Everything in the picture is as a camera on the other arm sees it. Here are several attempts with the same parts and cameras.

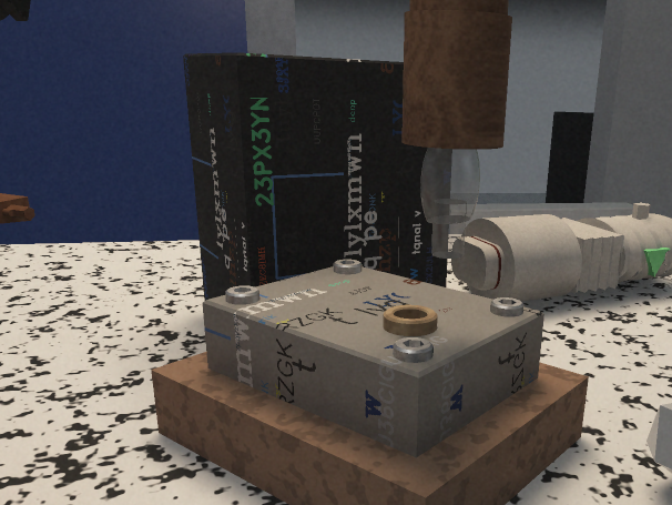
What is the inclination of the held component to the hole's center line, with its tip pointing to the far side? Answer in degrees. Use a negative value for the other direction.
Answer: 0

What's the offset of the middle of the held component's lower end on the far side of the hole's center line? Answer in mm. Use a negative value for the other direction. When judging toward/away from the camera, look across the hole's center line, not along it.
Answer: -2.1

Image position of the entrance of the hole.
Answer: (410, 312)

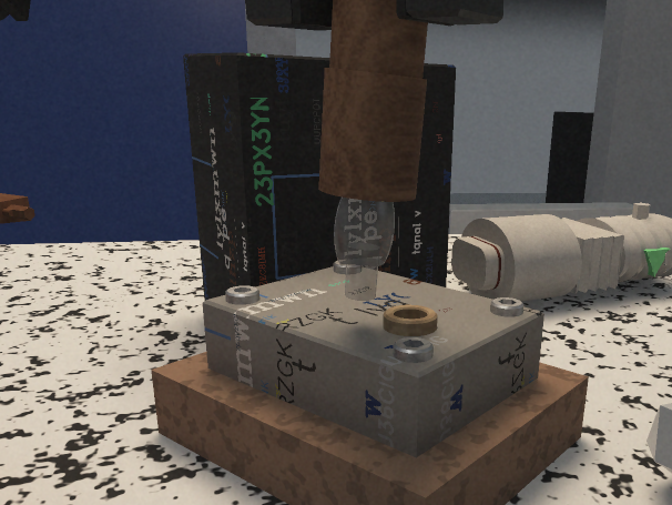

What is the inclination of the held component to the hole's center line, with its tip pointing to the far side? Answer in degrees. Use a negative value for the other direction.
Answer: -1

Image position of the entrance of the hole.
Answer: (410, 312)

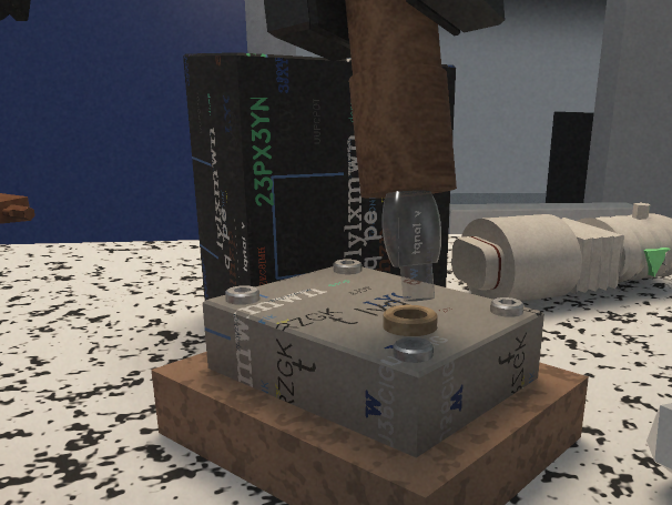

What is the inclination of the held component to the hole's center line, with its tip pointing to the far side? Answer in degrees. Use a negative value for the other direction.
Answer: -13

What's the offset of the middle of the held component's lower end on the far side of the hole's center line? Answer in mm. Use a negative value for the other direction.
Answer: -3.2

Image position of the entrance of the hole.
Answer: (410, 312)

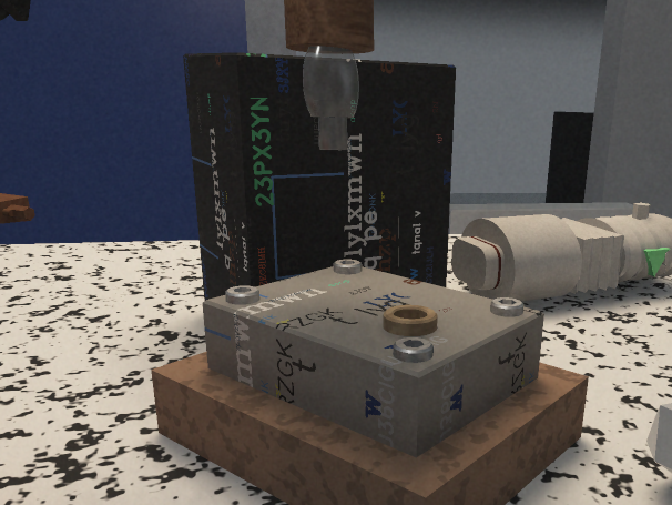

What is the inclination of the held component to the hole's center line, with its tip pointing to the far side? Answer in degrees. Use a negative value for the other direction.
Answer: -4

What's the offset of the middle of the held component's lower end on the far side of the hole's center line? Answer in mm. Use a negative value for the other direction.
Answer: 23.0

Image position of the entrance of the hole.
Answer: (410, 312)

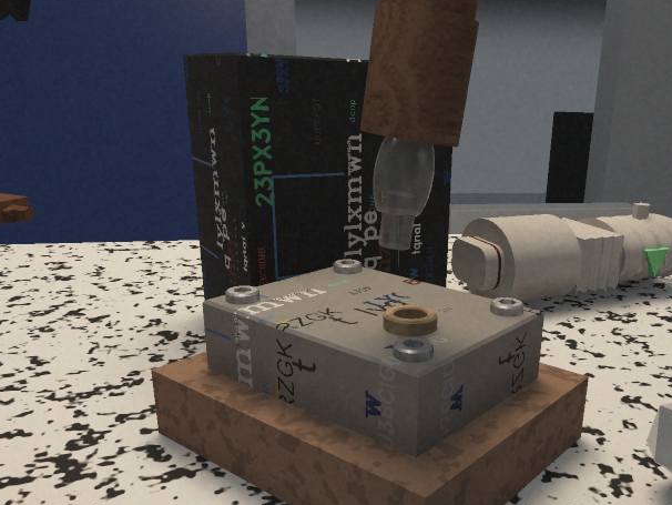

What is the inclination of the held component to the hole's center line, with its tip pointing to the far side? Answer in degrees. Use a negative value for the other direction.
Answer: -2

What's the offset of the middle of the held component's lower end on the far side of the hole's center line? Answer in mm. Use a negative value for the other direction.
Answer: 0.3

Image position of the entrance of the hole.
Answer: (410, 312)

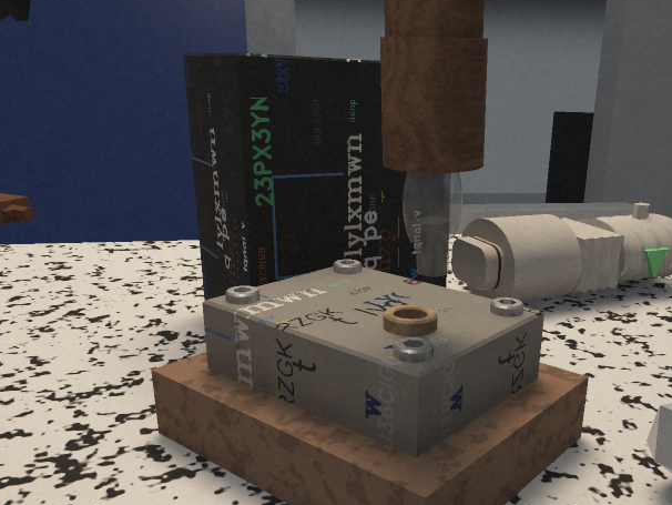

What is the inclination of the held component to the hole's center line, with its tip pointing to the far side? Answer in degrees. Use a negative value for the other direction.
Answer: 2

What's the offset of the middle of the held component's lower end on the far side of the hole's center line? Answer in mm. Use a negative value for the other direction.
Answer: -1.7

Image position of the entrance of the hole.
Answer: (410, 312)

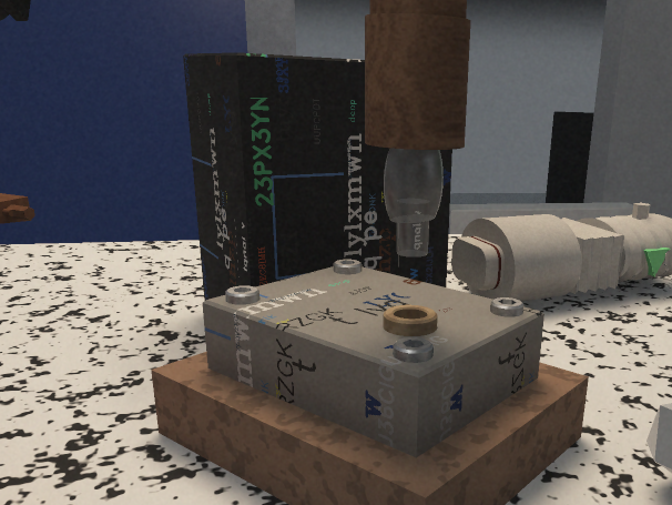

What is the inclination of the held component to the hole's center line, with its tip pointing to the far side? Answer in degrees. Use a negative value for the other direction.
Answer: 0

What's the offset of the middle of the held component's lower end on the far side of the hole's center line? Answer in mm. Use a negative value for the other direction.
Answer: 0.0

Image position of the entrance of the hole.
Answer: (410, 312)
